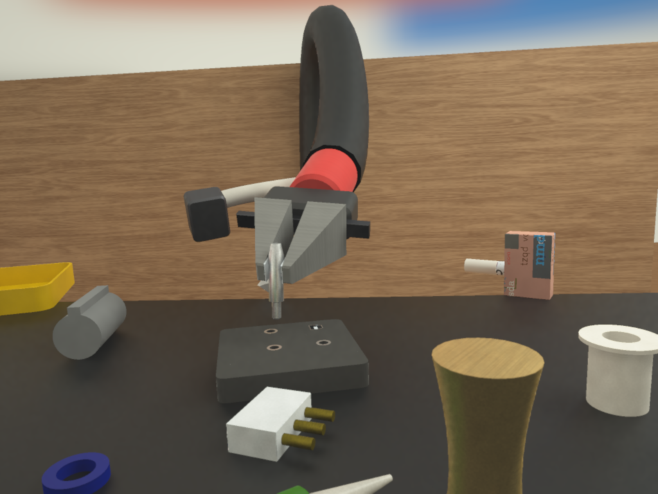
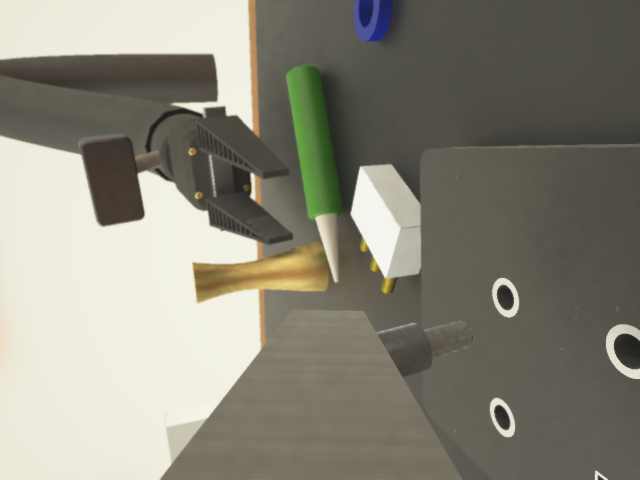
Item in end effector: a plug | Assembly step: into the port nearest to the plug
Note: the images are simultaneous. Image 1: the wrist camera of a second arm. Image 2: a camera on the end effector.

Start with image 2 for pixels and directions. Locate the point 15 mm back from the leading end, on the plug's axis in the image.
[400, 351]

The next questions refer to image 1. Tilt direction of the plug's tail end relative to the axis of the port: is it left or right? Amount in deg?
right, 3°

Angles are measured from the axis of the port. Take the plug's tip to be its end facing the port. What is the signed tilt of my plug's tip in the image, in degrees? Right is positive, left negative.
-3°

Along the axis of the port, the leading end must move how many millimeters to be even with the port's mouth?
15.2 mm

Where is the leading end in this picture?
[276, 318]

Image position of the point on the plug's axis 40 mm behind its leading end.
[276, 252]

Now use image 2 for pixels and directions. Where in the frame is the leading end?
[466, 333]

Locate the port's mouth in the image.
[505, 297]

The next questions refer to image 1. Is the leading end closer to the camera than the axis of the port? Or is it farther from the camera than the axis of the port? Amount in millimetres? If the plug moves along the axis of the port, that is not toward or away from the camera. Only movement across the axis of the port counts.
farther, 7.8 mm

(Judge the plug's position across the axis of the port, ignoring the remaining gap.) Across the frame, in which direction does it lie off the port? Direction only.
right

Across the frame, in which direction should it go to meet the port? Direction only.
left

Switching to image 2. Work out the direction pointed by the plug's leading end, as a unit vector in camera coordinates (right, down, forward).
[0.93, -0.17, 0.32]

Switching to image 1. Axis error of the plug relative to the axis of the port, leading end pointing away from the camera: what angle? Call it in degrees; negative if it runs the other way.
-3

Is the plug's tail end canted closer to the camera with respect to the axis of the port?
no

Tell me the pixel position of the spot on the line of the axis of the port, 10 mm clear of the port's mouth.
[273, 331]

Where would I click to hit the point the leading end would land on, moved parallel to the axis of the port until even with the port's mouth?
[278, 342]

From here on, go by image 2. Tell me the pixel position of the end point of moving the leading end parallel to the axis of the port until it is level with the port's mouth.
[529, 321]

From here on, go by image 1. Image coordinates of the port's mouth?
[274, 347]

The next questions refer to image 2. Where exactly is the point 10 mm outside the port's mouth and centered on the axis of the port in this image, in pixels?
[466, 304]
